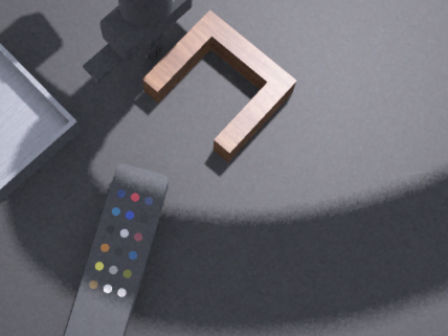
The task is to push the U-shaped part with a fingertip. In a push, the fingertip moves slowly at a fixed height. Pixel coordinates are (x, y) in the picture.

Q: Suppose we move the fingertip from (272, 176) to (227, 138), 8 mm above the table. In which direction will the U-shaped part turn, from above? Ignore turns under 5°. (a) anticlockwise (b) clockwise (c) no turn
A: b
